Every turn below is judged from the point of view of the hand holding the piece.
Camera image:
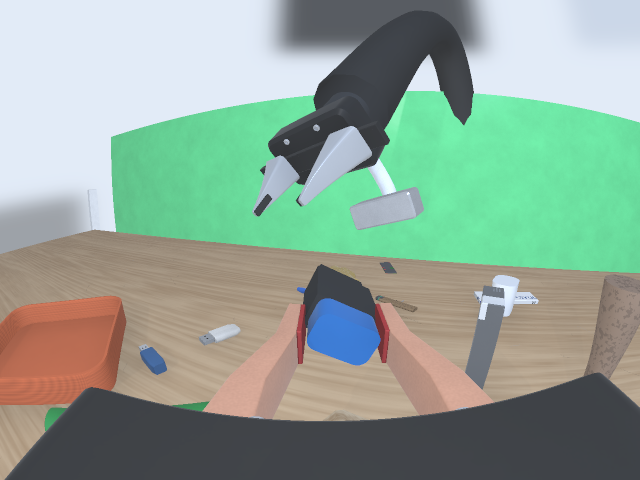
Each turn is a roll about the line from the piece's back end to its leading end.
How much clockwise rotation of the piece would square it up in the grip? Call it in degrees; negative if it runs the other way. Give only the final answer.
-26
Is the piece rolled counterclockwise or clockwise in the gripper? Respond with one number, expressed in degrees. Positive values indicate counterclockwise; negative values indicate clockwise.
-26
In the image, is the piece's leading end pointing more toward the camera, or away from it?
Away
